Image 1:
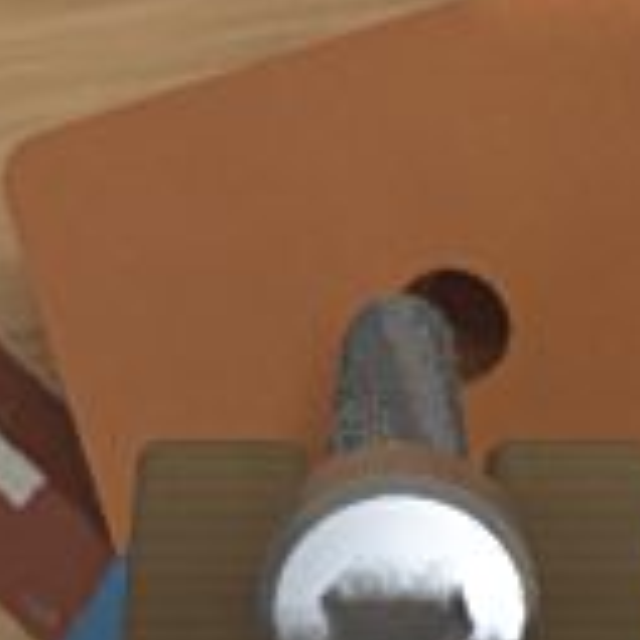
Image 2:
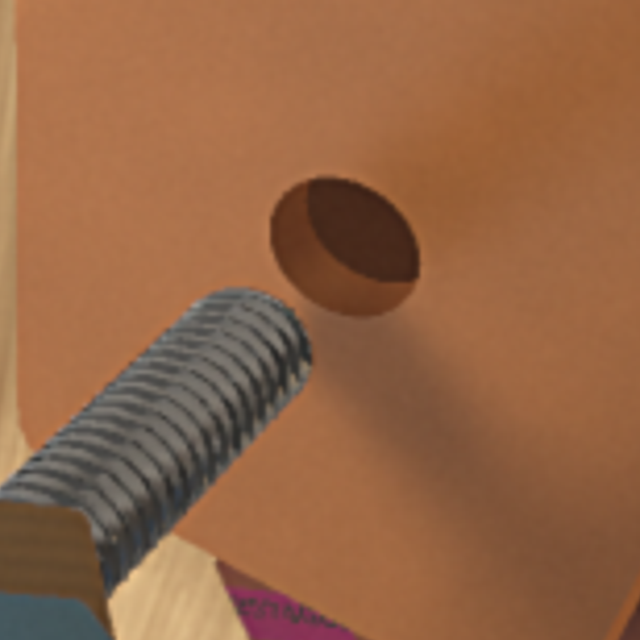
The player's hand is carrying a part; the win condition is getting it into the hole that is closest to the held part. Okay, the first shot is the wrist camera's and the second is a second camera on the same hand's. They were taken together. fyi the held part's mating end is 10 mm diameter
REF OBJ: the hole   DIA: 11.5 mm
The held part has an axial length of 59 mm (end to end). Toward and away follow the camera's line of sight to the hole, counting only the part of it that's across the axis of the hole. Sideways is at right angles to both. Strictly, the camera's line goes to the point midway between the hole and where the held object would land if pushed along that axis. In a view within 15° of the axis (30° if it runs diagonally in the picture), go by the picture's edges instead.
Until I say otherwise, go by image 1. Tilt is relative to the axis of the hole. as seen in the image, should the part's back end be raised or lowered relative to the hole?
it should be raised.
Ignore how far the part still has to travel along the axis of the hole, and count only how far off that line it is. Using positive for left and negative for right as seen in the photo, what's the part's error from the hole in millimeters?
+3.1 mm
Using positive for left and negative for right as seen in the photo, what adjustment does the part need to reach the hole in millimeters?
-3.1 mm
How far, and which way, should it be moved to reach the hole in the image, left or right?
3.1 mm right
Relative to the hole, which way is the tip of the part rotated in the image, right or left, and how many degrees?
Left, 11 degrees
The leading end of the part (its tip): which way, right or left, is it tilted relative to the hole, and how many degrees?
Left, 11°
